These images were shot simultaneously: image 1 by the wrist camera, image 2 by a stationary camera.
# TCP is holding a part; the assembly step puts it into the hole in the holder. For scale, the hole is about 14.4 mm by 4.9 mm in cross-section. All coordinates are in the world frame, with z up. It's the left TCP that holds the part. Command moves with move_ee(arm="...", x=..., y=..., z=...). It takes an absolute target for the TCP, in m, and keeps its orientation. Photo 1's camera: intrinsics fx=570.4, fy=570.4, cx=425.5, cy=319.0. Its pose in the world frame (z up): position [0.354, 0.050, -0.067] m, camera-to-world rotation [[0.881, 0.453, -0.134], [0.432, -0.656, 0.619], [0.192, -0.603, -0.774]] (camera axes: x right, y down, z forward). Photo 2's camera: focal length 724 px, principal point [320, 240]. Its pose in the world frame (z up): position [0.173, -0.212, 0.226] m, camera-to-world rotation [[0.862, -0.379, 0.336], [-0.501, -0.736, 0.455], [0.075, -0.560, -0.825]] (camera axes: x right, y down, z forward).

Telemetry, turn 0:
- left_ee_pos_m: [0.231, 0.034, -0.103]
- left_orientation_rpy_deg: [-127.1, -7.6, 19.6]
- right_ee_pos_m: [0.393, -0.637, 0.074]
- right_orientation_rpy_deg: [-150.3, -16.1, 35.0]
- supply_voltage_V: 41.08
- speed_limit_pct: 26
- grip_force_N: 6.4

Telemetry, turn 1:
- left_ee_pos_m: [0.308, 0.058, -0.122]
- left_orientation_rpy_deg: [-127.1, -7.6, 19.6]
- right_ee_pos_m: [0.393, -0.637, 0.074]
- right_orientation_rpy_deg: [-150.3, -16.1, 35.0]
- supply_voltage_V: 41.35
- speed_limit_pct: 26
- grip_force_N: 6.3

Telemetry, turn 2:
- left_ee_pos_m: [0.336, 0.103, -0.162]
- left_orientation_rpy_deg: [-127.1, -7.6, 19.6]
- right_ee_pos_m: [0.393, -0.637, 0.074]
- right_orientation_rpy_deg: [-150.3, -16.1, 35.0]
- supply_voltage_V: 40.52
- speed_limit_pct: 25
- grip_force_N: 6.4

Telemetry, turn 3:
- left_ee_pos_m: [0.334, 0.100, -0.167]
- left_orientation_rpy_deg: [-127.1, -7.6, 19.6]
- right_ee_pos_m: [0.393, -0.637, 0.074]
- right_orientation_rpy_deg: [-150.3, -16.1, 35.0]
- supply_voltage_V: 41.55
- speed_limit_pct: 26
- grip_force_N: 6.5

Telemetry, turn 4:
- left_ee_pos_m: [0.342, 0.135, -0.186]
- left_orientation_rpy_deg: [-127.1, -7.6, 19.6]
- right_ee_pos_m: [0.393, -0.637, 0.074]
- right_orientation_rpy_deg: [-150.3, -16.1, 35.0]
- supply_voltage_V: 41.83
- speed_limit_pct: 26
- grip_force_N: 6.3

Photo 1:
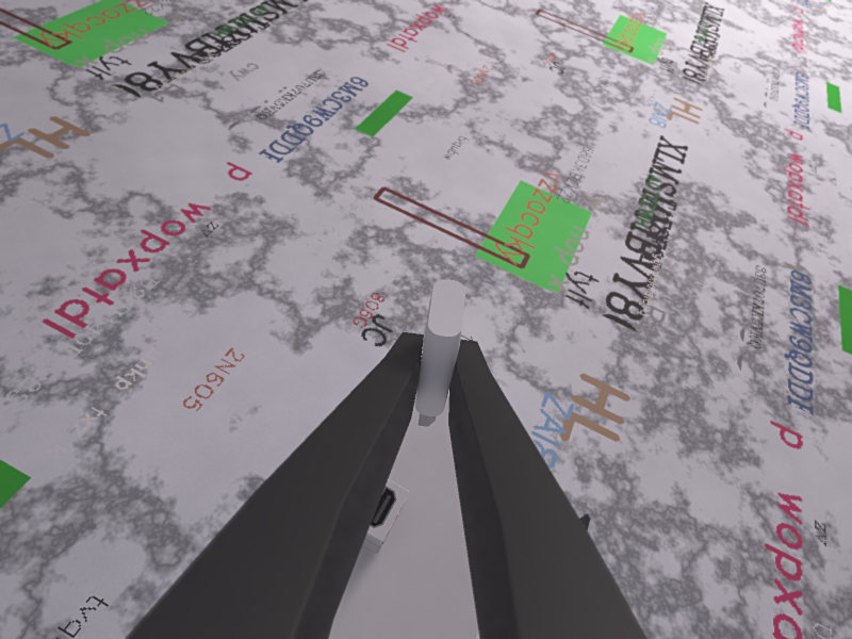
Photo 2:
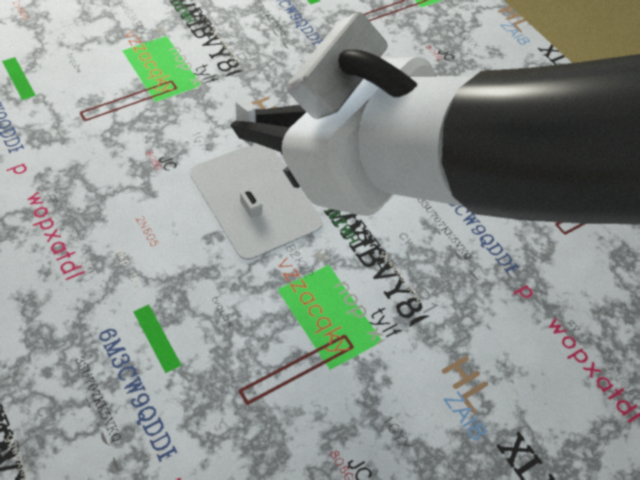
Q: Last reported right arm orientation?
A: [-150.3, -16.1, 35.0]
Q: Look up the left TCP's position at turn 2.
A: [0.336, 0.103, -0.162]
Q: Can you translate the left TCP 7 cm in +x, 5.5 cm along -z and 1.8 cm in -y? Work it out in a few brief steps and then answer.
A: Now at [0.342, 0.135, -0.186]
Move by [0.070, -0.018, -0.055]
x: 0.342 + 0.070 = 0.412
y: 0.135 - 0.018 = 0.117
z: -0.186 - 0.055 = -0.241
Final answer: move_ee(arm="left", x=0.412, y=0.117, z=-0.241)
